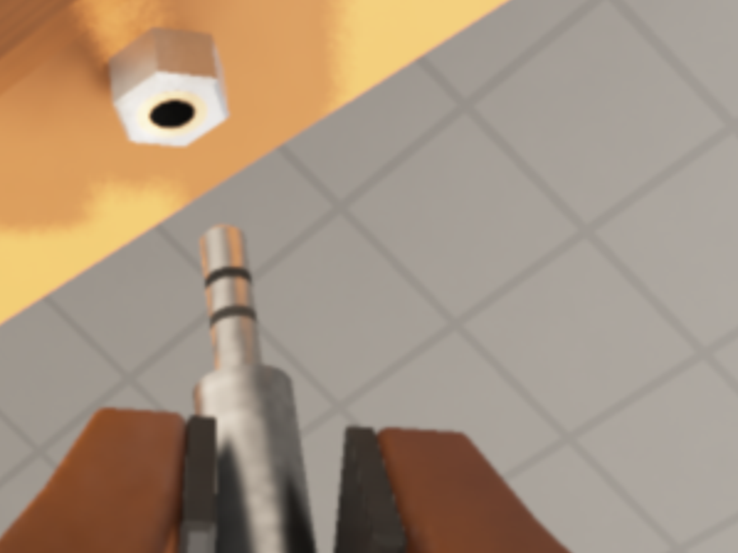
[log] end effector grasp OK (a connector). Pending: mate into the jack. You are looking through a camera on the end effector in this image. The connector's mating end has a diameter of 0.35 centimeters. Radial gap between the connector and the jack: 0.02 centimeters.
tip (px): [222, 234]
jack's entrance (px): [172, 113]
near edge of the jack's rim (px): [170, 98]
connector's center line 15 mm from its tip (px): [244, 401]
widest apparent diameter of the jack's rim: 48 px
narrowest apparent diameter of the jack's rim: 30 px
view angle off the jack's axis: 51.3°
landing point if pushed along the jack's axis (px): [206, 112]
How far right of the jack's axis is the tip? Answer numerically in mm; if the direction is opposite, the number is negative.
+3
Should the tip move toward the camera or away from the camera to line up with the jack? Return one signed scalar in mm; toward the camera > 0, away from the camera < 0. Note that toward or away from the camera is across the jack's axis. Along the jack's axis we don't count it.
0
